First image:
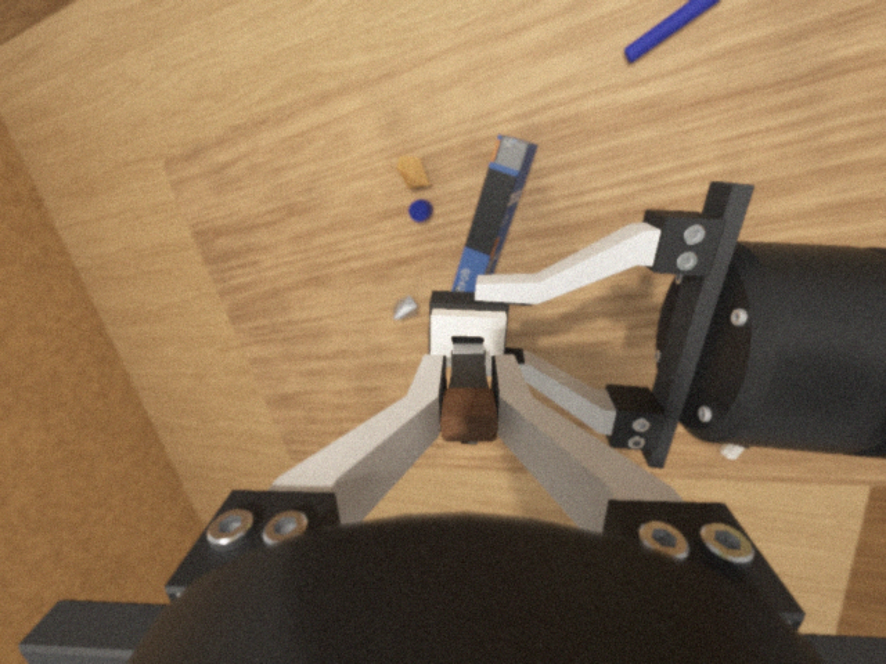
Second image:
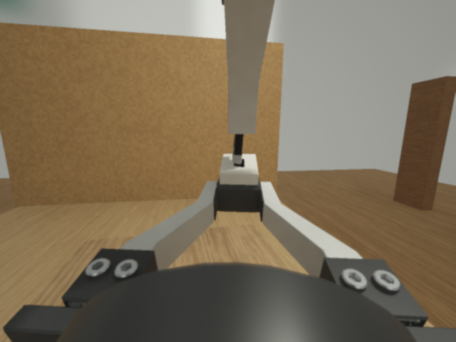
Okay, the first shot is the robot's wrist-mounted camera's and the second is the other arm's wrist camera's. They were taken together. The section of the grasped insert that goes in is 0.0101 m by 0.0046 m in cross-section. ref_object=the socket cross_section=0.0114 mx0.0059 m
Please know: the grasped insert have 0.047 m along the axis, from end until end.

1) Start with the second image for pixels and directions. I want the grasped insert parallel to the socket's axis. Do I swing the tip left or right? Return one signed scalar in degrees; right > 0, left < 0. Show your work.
Tip at (236,160)
10 mm back along its center line: (238,142)
If it were straight, that would be at (236,142)
The difference has a component of 1.4 px right
At about 1.96 px/mm, that's 1.4 / 1.96 = 0.7 mm
Its tail end leans asin(0.7 / 10) = 4° that way, so its tip points left
Answer: +4
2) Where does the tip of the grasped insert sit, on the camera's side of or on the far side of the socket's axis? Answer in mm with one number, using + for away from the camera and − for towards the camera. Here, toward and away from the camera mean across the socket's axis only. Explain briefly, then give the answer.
The second image: tip at (236,160), socket at (239,162)
The first image: tip at (468,349), socket at (467,343)
Let g be the gap along the axis, d the offset away from the second image's camera, and s the offset to the right in the second image
s ≈ -1.5 mm
In the second image it looks 1.4 mm out along the axis: 0.9 g + 0.43 d = 1.4
In the first image it looks 0.2 mm across the axis (right is positive): -1.0 d + 0.04 s = 0.2
Solving: g = 1.7 mm, d = -0.3 mm
Answer: -0.3
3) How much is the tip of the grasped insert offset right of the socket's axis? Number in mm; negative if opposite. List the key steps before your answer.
Tip at (236,160), socket at (239,162)
Gap along the axis ≈ 1.6 mm
Pushed straight in, it lands at (236,162)
Its miss has a component of 2.7 px left
Scale that way ≈ 1.86 px/mm
Offset = 2.7 / 1.86 = 1.5 mm
Answer: -1.5
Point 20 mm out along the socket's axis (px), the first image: (467,373)
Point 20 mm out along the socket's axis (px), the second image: (239,126)
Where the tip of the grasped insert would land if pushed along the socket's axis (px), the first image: (468,347)
